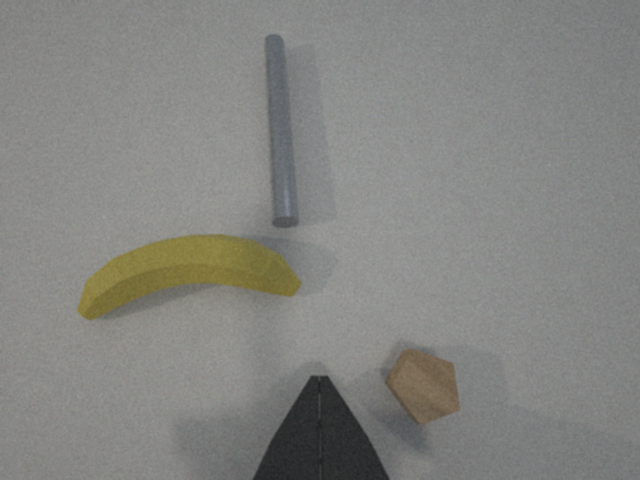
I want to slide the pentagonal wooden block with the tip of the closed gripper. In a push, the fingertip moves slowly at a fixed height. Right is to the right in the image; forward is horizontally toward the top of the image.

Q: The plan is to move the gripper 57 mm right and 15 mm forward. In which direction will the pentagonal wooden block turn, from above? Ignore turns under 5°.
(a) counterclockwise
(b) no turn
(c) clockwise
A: c

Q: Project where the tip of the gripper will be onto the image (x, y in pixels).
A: (427, 351)

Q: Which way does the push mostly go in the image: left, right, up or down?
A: right

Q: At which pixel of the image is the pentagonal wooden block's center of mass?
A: (421, 383)
